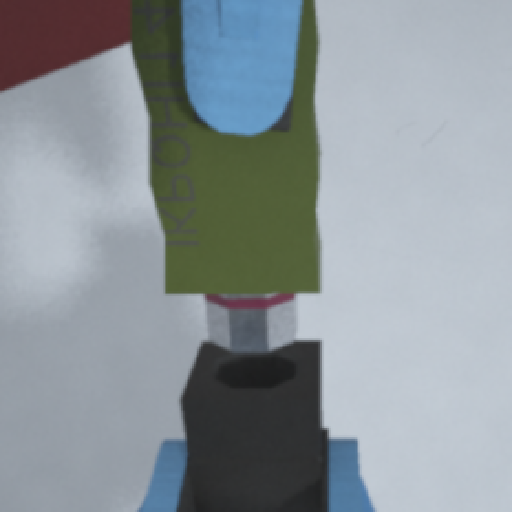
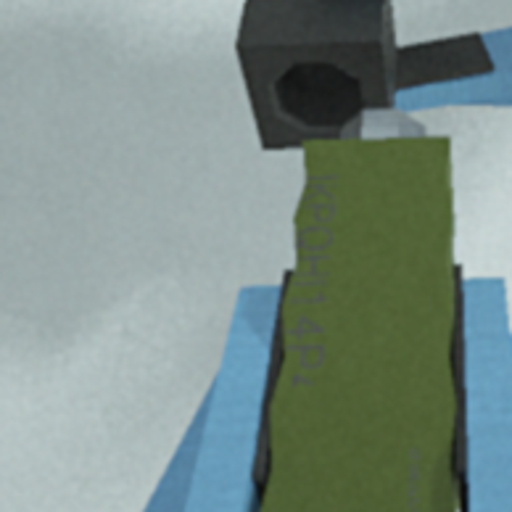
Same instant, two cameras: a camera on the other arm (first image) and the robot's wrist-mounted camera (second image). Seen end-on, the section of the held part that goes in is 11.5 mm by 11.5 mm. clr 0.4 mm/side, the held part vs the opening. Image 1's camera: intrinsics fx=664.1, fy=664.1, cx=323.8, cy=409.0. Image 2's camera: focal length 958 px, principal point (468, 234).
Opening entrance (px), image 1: (256, 367)
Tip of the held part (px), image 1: (254, 334)
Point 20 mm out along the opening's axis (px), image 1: (247, 239)
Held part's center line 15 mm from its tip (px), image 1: (247, 222)
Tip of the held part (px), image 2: (385, 139)
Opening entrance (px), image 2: (318, 98)
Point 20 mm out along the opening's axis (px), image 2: (307, 202)
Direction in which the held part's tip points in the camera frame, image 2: [-0.03, -0.76, 0.64]
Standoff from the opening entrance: 10.0 mm
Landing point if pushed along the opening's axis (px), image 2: (387, 90)
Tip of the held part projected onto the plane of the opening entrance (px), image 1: (258, 399)

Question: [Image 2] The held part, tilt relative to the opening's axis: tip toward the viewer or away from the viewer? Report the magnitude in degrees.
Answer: 0.2 degrees away

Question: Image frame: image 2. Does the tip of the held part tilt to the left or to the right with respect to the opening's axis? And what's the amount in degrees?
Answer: 0.1 degrees right

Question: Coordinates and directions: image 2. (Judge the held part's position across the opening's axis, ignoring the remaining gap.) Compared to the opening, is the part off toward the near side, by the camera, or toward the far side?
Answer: Toward the near side, 2.9 mm.

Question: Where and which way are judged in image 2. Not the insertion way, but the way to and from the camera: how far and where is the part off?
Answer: 2.9 mm too close to the camera

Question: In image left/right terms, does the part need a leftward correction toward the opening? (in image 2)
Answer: Yes

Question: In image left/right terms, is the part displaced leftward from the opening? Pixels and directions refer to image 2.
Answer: No

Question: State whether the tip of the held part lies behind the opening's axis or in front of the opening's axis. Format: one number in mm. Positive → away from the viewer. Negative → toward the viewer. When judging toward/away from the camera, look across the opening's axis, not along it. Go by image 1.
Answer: -10.1
